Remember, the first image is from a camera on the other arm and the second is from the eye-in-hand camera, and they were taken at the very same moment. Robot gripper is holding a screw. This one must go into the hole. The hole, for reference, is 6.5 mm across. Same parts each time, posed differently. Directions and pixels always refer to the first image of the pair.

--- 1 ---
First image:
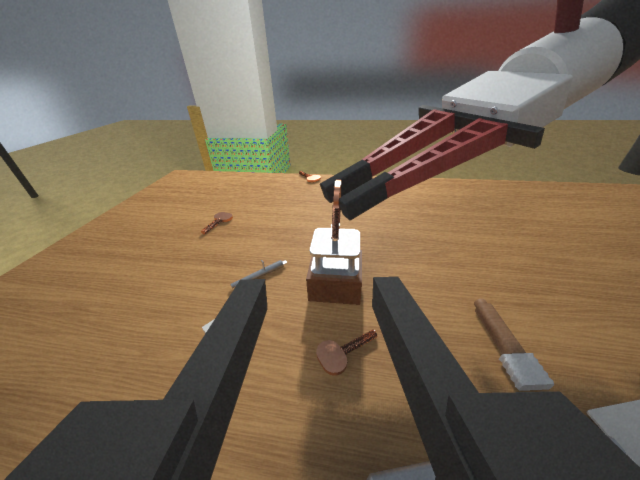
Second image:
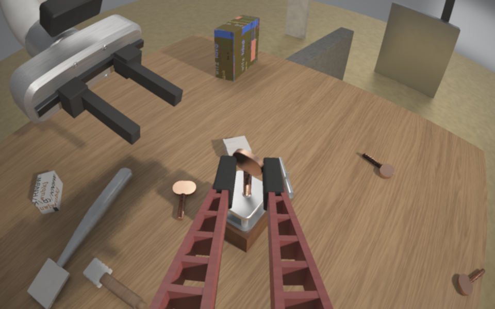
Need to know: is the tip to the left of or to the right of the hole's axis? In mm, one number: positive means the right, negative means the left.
0
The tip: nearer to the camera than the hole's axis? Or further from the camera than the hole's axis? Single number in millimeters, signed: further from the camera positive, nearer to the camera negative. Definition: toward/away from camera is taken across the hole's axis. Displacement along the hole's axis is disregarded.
0
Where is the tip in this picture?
(335, 236)
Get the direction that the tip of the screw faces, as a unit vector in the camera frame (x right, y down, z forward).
[-0.01, 0.82, 0.57]

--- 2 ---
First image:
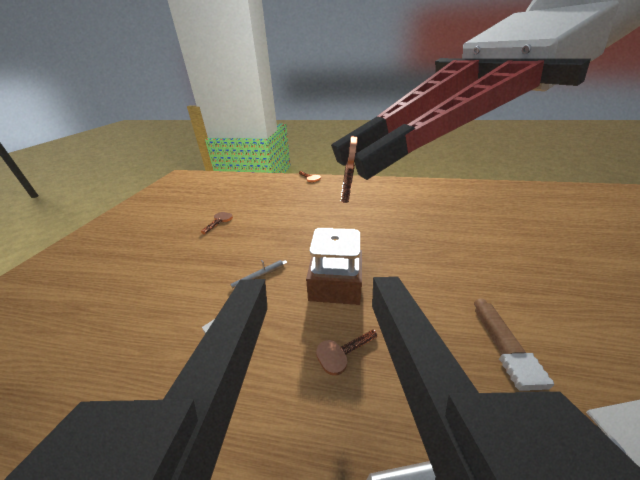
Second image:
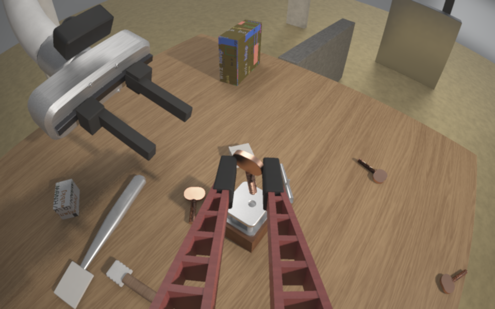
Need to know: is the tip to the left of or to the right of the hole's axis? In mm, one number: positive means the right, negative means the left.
7
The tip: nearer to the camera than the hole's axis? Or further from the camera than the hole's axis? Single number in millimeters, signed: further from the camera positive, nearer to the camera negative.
4
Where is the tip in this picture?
(344, 201)
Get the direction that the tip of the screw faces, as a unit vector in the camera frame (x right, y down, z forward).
[-0.07, 0.75, 0.66]

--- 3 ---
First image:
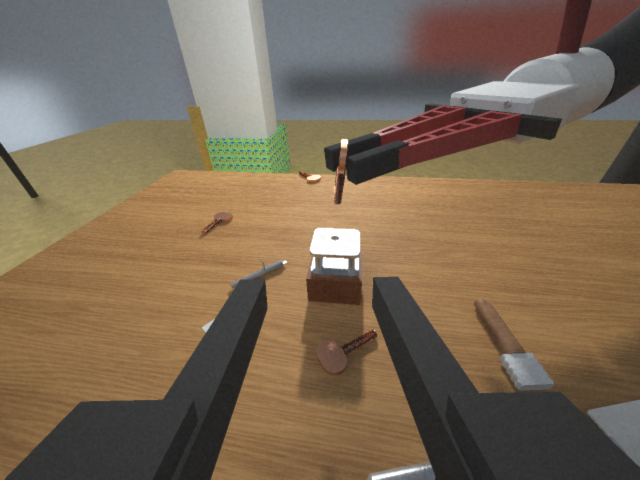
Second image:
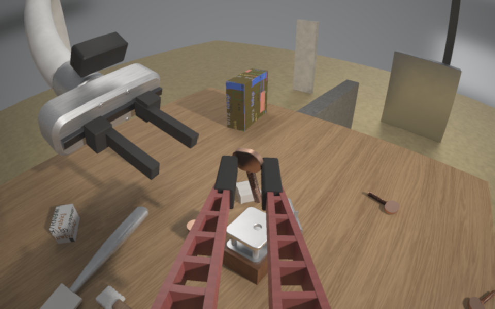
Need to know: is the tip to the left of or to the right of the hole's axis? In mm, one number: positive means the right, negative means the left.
1
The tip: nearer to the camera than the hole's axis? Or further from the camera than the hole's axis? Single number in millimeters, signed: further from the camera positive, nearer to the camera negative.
1
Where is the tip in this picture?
(337, 202)
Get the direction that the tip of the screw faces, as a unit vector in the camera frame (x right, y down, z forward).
[-0.05, 0.67, 0.74]

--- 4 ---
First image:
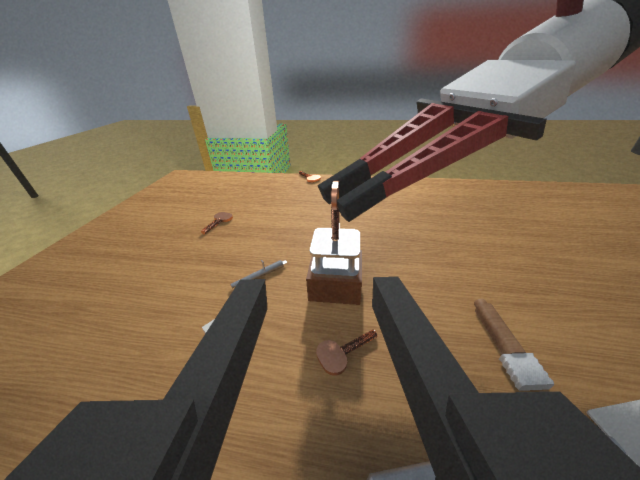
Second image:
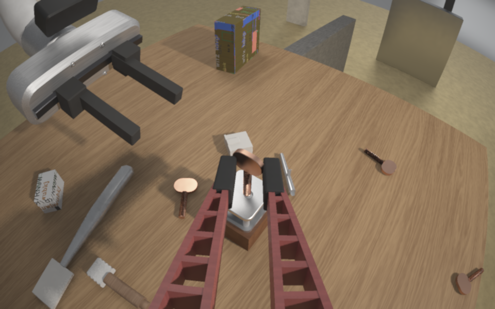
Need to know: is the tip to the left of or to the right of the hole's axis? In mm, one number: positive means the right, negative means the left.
0
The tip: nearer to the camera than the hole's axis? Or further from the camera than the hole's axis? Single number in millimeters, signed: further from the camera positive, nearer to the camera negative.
-1
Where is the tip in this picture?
(335, 238)
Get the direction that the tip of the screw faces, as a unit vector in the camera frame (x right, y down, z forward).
[0.03, 0.81, 0.58]
